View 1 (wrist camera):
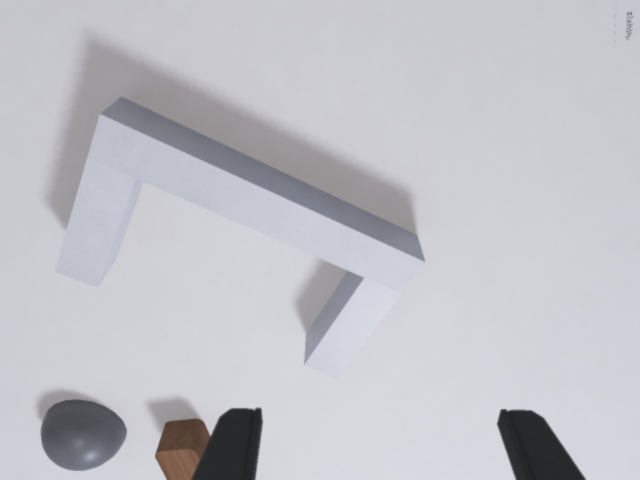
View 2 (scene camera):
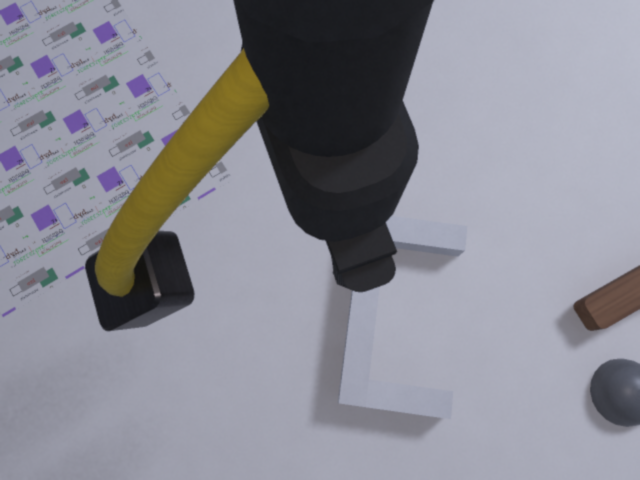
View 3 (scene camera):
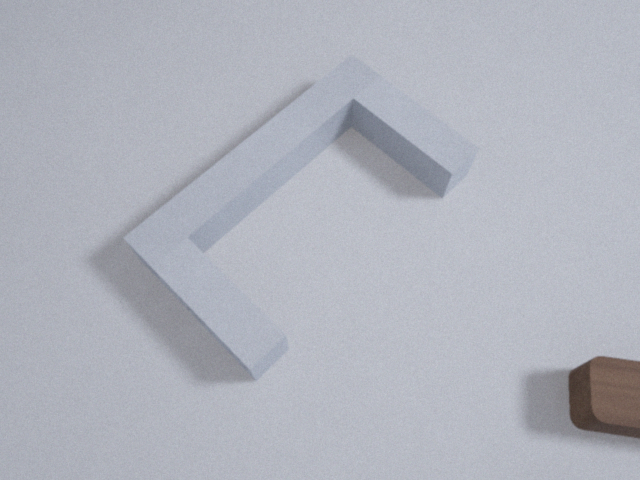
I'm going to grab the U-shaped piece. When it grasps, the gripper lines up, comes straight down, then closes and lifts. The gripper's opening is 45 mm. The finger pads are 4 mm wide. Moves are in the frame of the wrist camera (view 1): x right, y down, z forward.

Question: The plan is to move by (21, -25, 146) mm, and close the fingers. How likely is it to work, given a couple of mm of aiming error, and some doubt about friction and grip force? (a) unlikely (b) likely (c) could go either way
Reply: c

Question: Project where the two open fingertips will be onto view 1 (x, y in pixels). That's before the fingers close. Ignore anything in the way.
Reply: (341, 257) and (435, 257)

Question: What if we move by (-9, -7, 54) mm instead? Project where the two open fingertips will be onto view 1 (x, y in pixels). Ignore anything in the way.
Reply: (253, 329) and (404, 330)

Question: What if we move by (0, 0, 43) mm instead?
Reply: (280, 361) and (443, 362)
